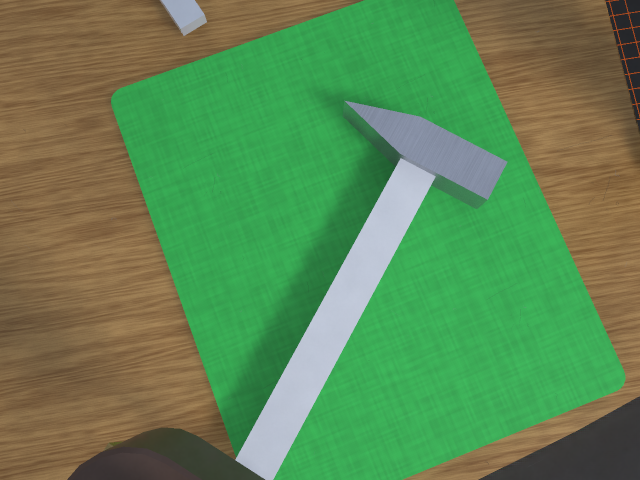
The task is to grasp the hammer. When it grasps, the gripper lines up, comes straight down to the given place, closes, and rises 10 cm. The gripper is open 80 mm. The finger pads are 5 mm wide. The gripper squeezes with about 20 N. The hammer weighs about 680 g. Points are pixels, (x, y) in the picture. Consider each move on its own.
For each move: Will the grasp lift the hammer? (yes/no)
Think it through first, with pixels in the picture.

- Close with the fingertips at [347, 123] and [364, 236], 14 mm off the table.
Way in: a finger hits the hammer at [368, 234].
Answer: no

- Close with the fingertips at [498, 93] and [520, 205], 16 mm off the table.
Way in: clear.
Between the pads: nothing. They close 5 mm to the side of it.
Answer: no
